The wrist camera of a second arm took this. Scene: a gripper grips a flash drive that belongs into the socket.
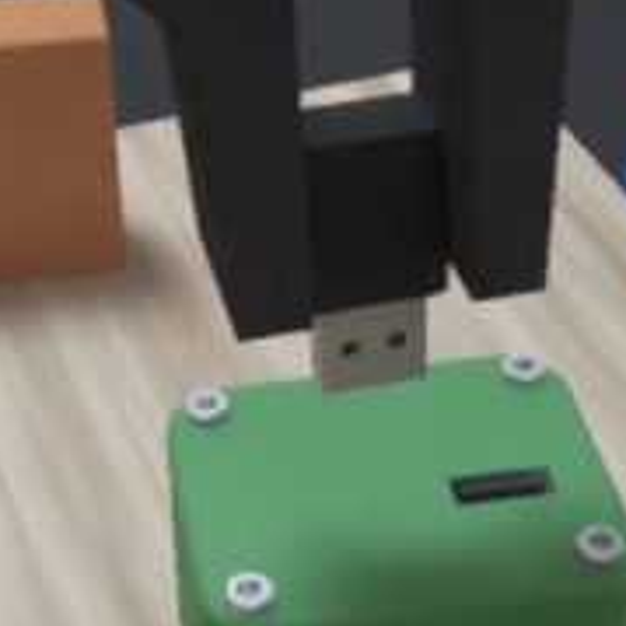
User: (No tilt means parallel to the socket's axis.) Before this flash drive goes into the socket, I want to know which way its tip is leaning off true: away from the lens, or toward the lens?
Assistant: Toward the lens

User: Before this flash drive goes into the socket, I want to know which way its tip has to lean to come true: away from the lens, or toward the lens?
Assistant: Away from the lens

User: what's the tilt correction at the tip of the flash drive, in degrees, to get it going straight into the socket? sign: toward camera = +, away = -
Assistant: -4°

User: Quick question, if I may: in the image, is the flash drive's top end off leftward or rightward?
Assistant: It is off 3° leftward.

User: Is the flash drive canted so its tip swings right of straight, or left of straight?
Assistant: Right

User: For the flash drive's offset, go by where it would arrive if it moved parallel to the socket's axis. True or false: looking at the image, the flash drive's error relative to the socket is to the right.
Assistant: False

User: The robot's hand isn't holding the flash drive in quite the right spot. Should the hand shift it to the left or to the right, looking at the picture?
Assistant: It should shift it to the right.

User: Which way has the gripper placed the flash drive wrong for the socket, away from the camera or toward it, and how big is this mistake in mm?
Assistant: Toward the camera, 7.0 mm.

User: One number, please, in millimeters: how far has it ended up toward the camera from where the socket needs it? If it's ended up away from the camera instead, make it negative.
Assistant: +7.0 mm
